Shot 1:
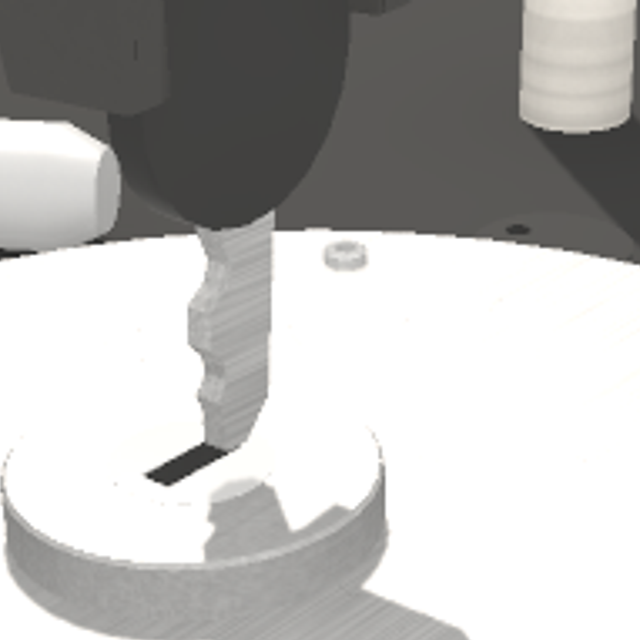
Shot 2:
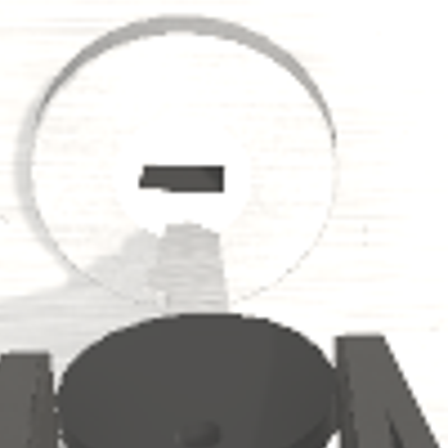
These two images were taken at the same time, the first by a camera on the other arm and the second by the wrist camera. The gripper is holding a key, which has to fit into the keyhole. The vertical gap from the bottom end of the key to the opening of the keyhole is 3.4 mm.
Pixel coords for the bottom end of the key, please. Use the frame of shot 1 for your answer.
[225, 442]
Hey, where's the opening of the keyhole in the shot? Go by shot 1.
[192, 461]
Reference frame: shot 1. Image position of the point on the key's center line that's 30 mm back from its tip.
[233, 66]
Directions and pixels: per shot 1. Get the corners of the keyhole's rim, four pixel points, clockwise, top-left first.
[141, 475], [215, 435], [241, 447], [167, 488]
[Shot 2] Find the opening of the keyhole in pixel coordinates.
[182, 178]
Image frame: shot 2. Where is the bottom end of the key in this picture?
[178, 231]
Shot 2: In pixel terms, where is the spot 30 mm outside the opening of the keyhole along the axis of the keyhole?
[169, 337]
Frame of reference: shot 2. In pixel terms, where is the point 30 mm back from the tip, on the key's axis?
[196, 399]
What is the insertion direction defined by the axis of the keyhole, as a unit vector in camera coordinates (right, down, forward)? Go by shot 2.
[0.06, -0.48, 0.87]
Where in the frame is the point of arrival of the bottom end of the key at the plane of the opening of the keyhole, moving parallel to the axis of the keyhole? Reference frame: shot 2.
[179, 215]
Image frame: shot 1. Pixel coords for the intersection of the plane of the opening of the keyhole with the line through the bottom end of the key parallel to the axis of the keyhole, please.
[227, 478]
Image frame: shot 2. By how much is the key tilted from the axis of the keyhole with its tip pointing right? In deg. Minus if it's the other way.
-5
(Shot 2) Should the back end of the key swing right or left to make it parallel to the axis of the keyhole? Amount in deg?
Left, 5°
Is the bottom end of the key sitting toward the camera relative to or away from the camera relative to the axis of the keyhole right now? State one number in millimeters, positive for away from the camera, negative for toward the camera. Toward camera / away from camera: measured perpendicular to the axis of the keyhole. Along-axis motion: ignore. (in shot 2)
4
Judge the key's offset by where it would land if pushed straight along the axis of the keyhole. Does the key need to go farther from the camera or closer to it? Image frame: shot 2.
Closer to the camera, by 4 mm.
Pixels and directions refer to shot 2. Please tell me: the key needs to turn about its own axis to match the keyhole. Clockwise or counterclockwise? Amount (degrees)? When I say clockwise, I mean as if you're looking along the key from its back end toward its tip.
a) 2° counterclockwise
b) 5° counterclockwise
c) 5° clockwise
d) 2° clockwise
c
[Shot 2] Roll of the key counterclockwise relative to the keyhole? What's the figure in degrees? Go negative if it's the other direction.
5
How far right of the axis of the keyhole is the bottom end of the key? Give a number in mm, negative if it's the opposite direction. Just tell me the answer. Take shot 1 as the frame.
3
